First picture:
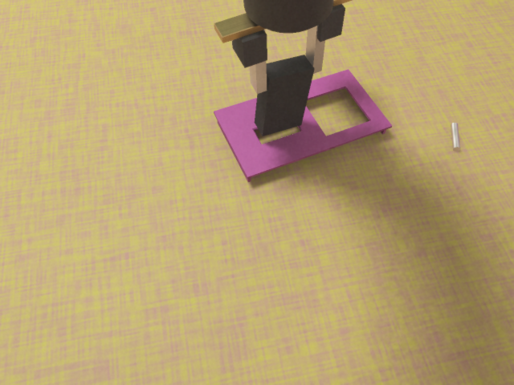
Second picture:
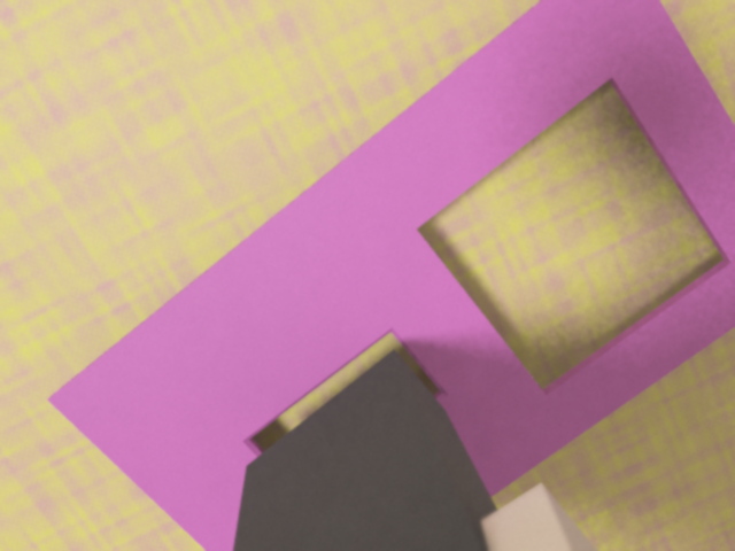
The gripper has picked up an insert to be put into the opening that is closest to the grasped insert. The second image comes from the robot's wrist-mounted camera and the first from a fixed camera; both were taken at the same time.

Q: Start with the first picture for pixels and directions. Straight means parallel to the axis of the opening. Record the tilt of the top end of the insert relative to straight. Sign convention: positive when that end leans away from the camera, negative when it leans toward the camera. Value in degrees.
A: 2°
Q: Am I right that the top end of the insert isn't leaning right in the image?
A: No
